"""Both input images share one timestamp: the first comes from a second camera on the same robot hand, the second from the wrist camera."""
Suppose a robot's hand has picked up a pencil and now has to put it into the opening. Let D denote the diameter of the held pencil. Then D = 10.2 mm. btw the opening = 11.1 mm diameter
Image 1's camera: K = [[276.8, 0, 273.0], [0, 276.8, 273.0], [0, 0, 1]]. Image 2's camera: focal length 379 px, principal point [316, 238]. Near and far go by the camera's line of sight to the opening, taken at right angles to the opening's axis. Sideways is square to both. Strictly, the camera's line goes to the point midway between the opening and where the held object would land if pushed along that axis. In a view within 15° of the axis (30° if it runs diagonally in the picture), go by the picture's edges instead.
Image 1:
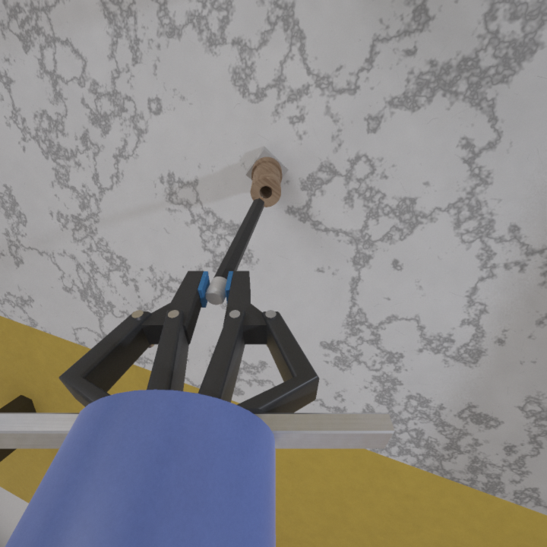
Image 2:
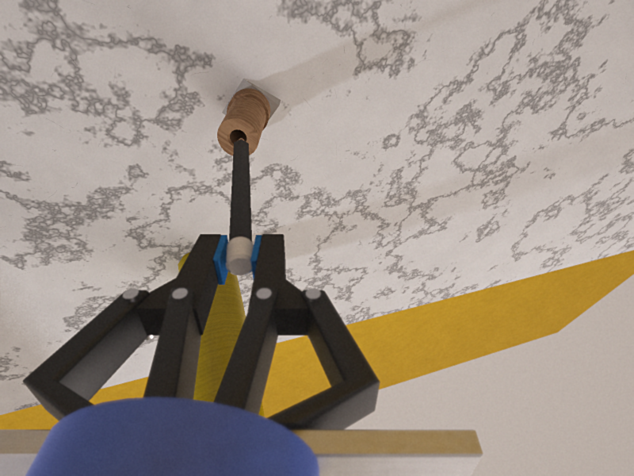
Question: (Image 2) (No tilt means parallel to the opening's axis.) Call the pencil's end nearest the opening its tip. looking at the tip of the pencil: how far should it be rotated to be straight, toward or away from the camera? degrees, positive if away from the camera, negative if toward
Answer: -6°
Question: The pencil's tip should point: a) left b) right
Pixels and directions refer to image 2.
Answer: b
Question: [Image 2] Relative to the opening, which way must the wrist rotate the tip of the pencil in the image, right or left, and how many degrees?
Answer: Right, 7 degrees
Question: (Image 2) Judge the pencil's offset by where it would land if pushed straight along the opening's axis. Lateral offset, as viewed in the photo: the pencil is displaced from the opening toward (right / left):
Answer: Right
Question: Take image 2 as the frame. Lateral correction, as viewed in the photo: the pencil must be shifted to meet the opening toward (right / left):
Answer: Left
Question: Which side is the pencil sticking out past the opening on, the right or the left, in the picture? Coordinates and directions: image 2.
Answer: right
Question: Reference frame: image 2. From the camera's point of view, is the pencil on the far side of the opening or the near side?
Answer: The near side
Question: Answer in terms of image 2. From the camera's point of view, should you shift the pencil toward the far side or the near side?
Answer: The far side
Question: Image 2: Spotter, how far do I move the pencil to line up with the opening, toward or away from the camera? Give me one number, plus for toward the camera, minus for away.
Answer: -3 mm
